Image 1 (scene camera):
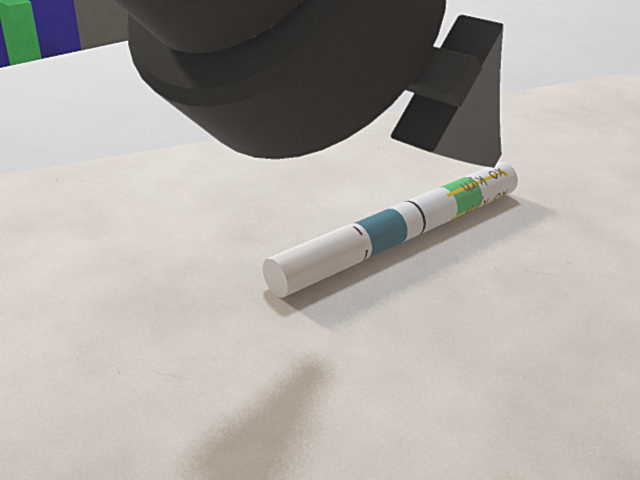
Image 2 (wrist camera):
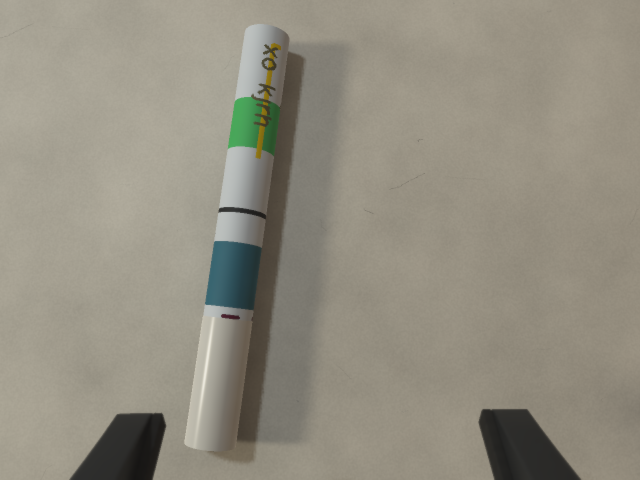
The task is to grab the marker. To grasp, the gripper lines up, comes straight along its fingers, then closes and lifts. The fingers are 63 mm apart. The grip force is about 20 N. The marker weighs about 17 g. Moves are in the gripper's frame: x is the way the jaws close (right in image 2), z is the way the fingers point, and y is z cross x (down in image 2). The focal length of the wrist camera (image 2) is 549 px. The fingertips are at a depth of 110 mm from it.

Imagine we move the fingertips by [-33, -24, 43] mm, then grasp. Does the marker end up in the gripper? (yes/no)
no

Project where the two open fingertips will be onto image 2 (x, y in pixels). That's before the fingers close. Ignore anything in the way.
[48, 201] and [313, 198]

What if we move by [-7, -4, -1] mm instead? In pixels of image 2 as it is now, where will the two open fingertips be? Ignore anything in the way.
[126, 410] and [449, 406]

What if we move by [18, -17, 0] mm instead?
[244, 359] and [591, 355]
